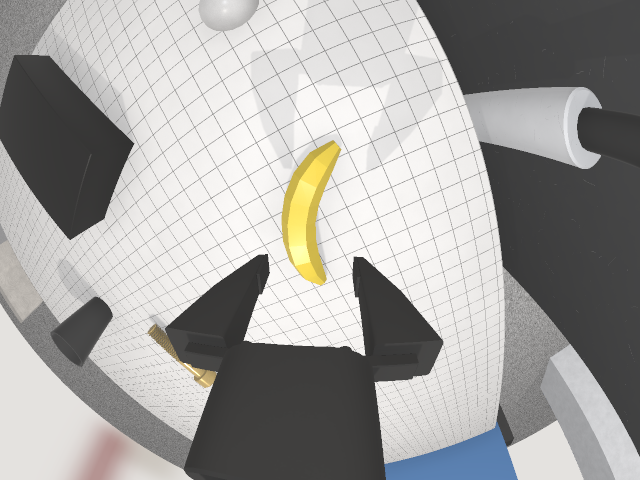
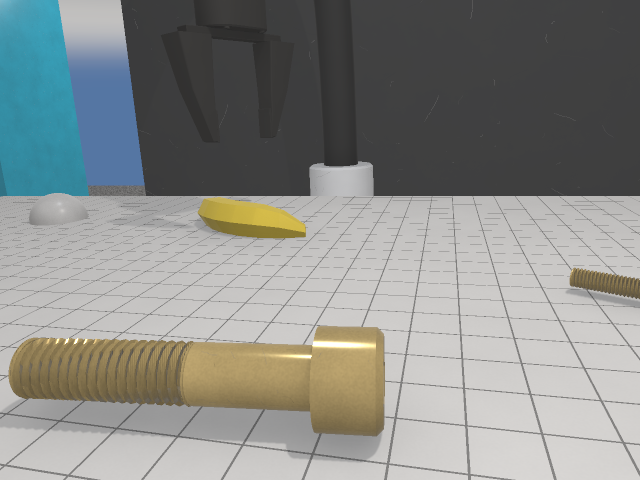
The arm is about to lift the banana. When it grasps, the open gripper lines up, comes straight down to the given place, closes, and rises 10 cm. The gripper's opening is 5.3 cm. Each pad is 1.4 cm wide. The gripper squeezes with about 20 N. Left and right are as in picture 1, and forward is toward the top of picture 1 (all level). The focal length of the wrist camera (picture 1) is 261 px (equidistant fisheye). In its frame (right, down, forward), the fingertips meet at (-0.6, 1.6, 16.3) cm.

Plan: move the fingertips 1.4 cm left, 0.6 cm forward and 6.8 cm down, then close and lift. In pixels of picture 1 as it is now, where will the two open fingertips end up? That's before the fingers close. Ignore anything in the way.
(268, 217) and (330, 218)

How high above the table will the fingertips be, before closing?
0.5 cm

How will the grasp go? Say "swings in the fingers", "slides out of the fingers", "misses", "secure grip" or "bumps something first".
secure grip

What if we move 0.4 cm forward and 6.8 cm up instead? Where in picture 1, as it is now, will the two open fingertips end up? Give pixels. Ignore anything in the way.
(237, 335) and (365, 341)

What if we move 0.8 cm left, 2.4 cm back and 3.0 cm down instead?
(270, 270) and (338, 272)

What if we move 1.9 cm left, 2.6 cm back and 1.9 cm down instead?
(253, 279) and (323, 282)

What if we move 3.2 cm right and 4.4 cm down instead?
(321, 235) and (389, 237)

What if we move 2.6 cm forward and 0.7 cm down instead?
(268, 221) and (354, 223)
